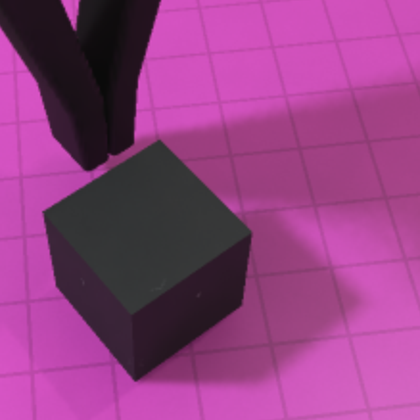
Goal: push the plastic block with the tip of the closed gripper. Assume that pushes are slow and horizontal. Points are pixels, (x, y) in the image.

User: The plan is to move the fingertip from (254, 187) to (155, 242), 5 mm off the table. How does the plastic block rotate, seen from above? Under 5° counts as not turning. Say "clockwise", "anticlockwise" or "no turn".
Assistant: anticlockwise
